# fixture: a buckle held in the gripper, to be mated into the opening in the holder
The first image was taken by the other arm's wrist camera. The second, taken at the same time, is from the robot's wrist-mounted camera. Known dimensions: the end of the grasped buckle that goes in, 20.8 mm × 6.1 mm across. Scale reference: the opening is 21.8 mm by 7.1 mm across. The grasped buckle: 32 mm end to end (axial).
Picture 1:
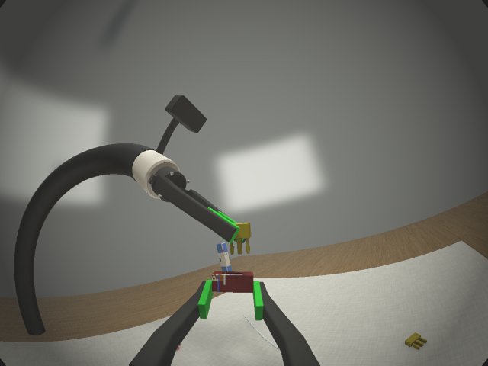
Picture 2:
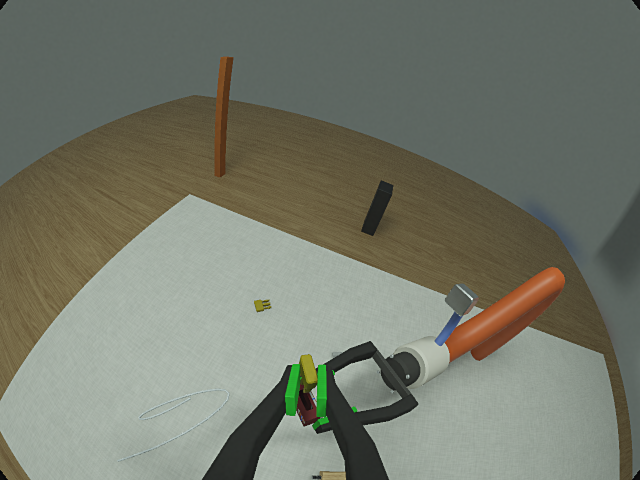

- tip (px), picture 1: [240, 253]
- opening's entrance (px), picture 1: [232, 273]
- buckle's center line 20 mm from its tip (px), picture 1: [238, 234]
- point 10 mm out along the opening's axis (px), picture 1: [232, 264]
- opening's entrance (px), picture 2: [305, 399]
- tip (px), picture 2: [304, 382]
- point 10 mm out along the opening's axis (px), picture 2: [305, 395]
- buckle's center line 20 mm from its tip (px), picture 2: [307, 374]
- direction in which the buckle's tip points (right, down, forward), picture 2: [-0.17, 0.81, 0.56]
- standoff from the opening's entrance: 21.2 mm
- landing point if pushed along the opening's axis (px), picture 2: [303, 392]
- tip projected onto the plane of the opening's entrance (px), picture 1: [240, 273]
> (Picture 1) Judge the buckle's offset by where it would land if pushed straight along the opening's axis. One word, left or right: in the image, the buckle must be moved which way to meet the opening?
left
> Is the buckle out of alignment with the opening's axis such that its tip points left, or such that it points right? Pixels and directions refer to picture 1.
right
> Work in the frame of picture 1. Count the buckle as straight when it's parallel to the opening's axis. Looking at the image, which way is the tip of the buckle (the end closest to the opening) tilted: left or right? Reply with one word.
right
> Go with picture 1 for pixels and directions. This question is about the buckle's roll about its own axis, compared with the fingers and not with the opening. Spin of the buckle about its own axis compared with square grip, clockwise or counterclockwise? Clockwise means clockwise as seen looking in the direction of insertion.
counterclockwise
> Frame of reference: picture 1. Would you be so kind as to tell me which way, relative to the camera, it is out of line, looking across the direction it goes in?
Toward the camera
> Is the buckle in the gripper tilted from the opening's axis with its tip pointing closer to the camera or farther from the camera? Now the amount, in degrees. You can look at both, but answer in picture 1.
2° farther
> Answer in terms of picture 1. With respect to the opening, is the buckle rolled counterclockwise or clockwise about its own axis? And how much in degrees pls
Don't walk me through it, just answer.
9° clockwise
